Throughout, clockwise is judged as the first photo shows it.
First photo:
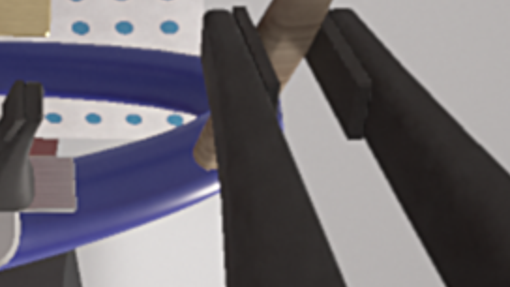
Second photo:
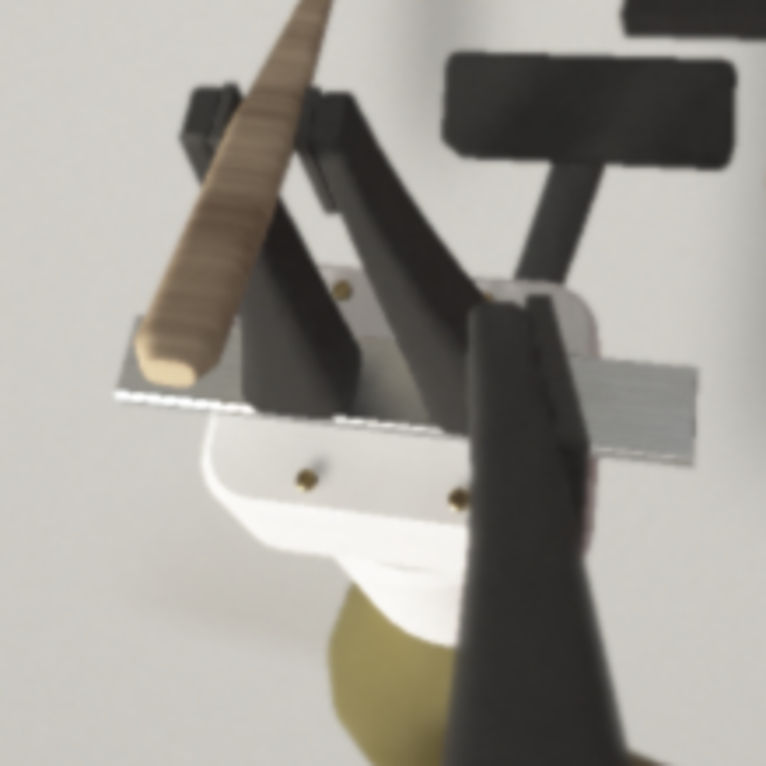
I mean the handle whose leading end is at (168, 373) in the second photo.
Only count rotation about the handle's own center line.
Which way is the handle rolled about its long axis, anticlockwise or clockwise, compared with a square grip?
anticlockwise
